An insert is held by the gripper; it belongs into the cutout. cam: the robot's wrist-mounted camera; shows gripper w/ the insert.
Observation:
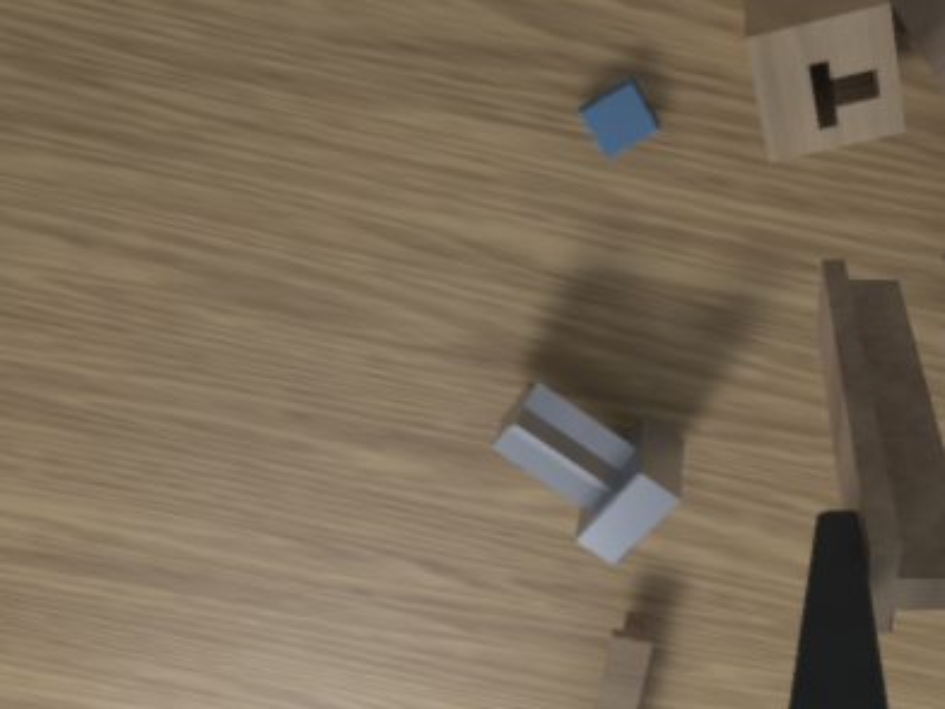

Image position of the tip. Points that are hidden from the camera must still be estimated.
[857, 294]

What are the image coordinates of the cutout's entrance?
[846, 90]

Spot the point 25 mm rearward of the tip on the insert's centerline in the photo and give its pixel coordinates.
[869, 352]

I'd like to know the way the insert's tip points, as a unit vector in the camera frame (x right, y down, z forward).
[0.02, -0.64, 0.77]

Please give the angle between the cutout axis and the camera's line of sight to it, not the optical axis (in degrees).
18

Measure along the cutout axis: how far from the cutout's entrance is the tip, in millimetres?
84.1 mm

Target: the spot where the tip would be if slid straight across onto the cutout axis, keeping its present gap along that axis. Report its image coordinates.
[876, 218]

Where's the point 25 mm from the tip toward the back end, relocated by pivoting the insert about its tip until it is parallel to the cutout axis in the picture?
[868, 350]

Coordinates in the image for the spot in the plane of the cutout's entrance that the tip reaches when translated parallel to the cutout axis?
[831, 155]

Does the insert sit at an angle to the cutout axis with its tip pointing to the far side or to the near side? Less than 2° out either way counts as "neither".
neither

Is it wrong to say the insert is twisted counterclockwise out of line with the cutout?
Yes

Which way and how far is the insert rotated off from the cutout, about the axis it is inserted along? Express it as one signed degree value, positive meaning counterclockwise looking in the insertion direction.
-13°

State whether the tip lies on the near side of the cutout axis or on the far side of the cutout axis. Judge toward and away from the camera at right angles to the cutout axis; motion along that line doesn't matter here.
Far side

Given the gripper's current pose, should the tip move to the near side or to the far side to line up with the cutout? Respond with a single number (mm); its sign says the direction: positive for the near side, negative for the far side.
+15.9
